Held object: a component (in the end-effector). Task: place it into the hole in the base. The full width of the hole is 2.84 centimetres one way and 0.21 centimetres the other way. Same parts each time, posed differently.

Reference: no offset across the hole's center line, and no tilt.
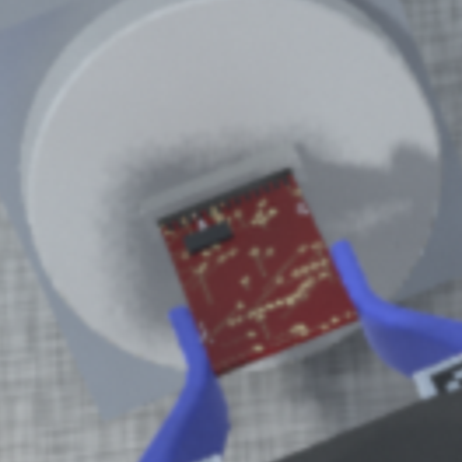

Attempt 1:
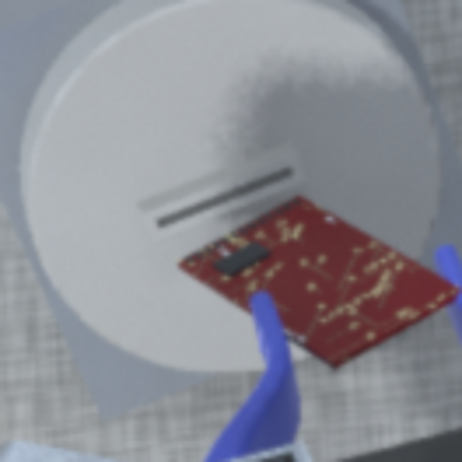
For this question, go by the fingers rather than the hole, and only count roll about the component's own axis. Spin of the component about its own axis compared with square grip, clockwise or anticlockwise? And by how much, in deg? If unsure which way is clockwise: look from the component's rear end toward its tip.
Anticlockwise, 8.1°

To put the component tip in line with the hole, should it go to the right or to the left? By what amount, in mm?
0.0 mm

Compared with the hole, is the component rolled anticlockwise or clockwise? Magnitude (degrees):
Clockwise, 0.9°
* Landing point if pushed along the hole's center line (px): [225, 197]
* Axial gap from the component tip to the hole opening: 16.5 mm

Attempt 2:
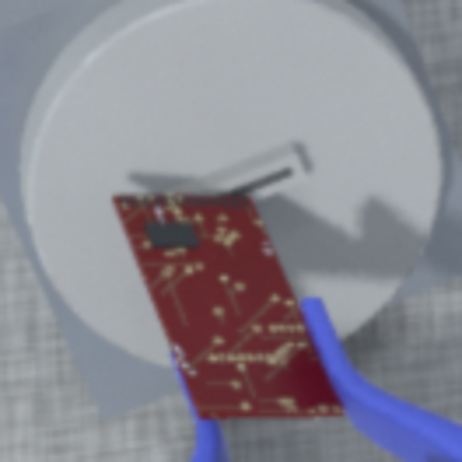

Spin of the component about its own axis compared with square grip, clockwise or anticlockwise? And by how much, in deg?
Clockwise, 26.9°

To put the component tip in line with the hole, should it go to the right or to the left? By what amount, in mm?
Right, 7.8 mm

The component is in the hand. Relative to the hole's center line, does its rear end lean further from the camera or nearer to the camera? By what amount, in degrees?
Further, 16.7°

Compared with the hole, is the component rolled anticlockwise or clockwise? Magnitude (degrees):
Clockwise, 29.9°
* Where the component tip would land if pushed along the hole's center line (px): [178, 189]
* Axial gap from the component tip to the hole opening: 3.9 mm

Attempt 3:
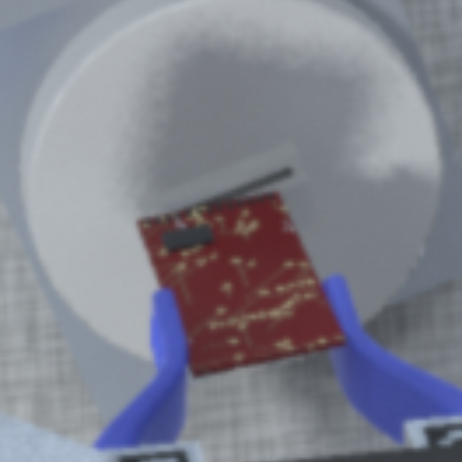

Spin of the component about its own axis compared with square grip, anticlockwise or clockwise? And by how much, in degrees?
Anticlockwise, 8.4°

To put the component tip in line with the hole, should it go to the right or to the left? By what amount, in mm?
Right, 3.9 mm

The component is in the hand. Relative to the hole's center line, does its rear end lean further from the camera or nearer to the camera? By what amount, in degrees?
Further, 1.4°

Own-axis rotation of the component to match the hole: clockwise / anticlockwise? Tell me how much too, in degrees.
Anticlockwise, 11.4°
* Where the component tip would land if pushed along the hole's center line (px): [200, 190]
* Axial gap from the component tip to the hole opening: 8.9 mm

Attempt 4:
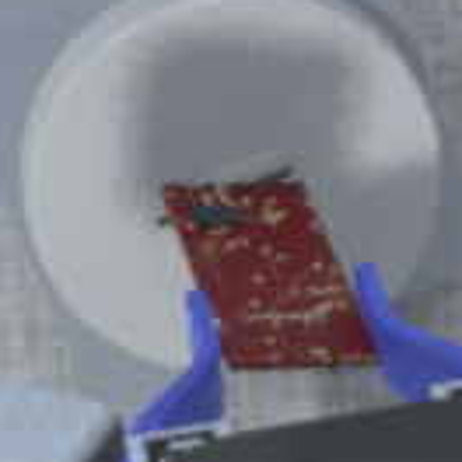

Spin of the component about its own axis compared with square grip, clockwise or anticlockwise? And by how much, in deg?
Clockwise, 9.6°

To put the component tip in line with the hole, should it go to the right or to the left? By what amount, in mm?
Left, 2.0 mm

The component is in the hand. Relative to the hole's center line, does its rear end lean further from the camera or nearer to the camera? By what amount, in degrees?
Further, 7.7°

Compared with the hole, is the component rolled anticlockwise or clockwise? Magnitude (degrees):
Clockwise, 23.8°
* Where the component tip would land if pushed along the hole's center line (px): [228, 178]
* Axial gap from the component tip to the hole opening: 3.7 mm

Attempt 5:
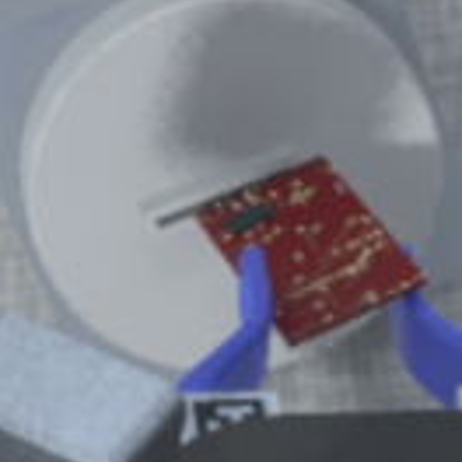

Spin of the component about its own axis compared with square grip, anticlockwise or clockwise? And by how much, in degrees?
Anticlockwise, 22.8°

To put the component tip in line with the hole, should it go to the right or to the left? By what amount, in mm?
Left, 6.9 mm

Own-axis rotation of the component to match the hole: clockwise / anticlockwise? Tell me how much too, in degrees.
Clockwise, 0.2°
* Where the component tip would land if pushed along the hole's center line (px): [256, 180]
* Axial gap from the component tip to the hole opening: 3.0 mm

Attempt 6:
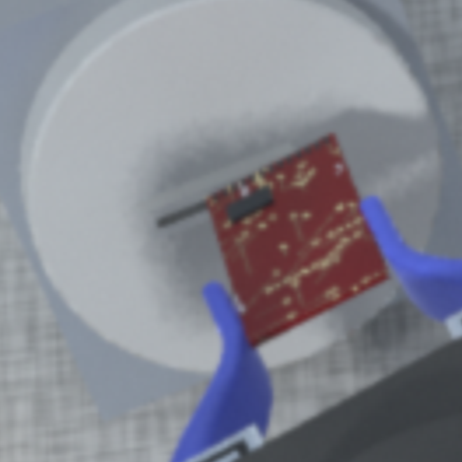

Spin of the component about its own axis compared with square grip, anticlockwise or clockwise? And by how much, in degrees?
0.0°

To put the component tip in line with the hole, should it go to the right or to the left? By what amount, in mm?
Left, 10.5 mm

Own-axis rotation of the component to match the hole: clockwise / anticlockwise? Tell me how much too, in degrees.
Clockwise, 7.1°
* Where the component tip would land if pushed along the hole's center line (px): [263, 151]
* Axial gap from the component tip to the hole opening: 8.3 mm

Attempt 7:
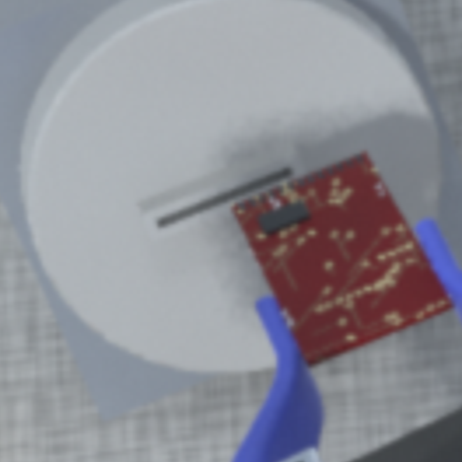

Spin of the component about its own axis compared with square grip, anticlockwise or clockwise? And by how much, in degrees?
Clockwise, 4.6°

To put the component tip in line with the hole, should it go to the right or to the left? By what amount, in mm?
Left, 14.4 mm

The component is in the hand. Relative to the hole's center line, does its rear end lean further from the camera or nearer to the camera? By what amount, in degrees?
Further, 2.8°

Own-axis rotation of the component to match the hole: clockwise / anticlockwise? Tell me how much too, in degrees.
Anticlockwise, 0.5°
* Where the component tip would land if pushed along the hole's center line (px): [282, 145]
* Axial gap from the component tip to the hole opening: 18.0 mm
